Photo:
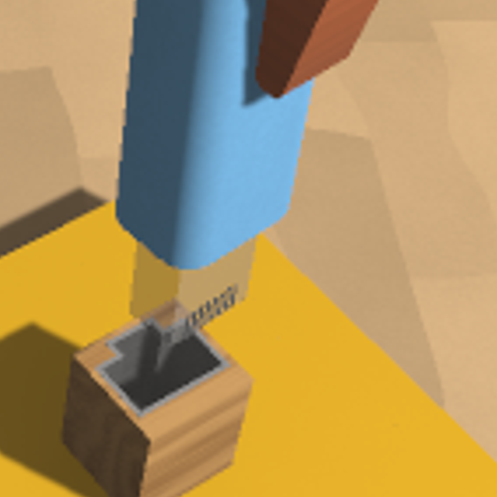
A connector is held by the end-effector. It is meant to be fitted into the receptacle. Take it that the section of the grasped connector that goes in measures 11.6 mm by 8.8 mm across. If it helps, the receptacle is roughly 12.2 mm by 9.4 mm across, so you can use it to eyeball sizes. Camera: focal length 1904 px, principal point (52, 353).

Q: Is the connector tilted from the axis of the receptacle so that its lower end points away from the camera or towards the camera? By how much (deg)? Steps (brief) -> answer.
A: If it were straight, the connector would be seen about 40° from end-on
It's seen about 42° from end-on
Its top leans 42 - 40 = 2° away from the camera, so its lower end points towards the camera
Answer: 2 degrees towards

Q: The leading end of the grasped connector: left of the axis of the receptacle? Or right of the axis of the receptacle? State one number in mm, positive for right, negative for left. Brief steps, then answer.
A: Lower end at (187, 306), receptacle at (162, 366)
Gap along the axis ≈ 11.1 mm
Pushed straight in, it lands at (175, 367)
Its miss has a component of 12.4 px right
Scale that way ≈ 8.71 px/mm
Offset = 12.4 / 8.71 = 1.4 mm
Answer: 1.4

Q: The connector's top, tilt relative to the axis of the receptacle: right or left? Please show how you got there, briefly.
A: Lower end at (187, 306)
30 mm back along its center line: (217, 104)
If it were straight, that would be at (226, 112)
The difference has a component of 10.9 px left
At about 10.2 px/mm, that's 10.9 / 10.2 = 1.1 mm
Its top leans asin(1.1 / 30) = 2° that way, so its lower end points right
Answer: left

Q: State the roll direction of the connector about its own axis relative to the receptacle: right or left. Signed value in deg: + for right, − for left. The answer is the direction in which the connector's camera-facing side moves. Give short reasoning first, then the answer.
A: Across its lower end, its midline runs from (160, 283) to (215, 329)
Matched to the receptacle, that would run from (162, 281) to (213, 331)
So it's rolled about 4° right
Answer: 4
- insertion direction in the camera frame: [-0.07, 0.61, 0.79]
